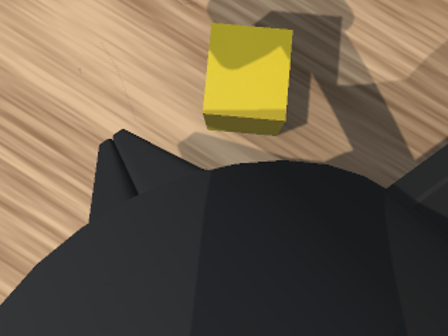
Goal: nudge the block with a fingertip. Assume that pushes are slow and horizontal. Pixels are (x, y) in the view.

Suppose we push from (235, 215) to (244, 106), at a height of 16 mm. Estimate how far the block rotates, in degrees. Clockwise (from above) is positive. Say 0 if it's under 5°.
0
